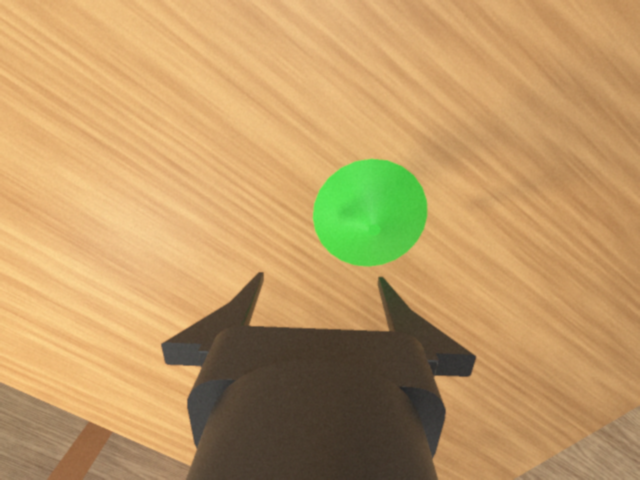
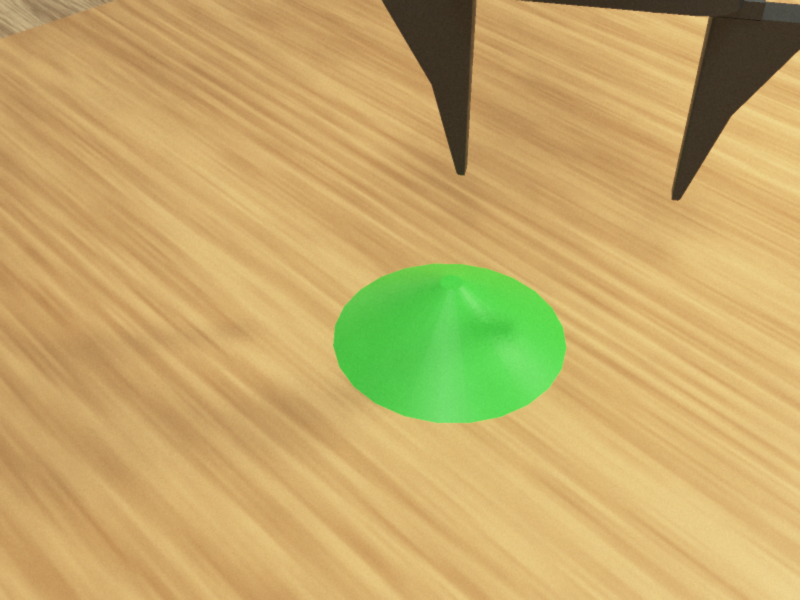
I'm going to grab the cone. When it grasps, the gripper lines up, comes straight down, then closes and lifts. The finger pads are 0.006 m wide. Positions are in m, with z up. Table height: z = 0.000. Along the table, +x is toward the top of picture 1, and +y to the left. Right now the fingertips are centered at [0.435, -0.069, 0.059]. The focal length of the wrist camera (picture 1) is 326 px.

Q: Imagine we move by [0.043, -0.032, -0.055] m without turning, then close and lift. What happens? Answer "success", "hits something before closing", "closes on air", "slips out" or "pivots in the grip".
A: slips out

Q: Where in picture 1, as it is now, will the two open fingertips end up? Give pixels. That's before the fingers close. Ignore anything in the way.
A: [320, 181] and [418, 184]

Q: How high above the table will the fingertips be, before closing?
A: 0.004 m
